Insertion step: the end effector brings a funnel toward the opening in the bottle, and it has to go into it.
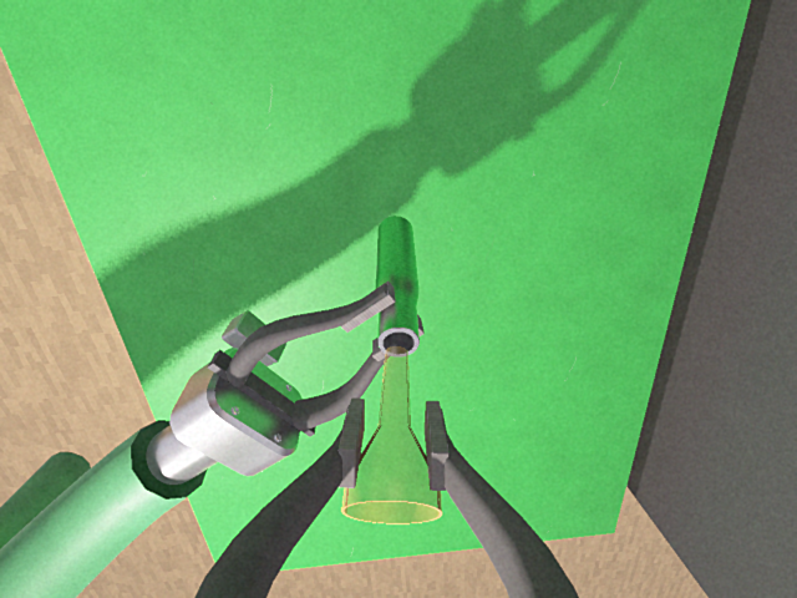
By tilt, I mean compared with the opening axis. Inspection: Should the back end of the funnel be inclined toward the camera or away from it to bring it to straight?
The back end should be inclined 9° toward the camera.
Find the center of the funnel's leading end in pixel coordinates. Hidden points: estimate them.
(396, 352)
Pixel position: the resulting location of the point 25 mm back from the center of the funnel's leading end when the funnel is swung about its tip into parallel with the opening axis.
(397, 395)
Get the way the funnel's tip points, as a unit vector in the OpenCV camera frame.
[0.02, -0.75, 0.66]
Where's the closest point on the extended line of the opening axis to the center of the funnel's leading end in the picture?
(399, 365)
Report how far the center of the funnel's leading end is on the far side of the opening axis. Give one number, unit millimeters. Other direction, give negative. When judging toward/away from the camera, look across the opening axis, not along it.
-9.4
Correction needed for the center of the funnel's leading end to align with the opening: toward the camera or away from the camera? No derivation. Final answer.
away
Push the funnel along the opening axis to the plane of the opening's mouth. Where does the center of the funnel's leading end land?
(396, 330)
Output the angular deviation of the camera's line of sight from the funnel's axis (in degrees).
57
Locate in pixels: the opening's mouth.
(398, 343)
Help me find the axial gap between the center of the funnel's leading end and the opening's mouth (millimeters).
15.3
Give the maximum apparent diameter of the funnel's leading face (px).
23
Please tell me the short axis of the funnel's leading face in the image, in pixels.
13
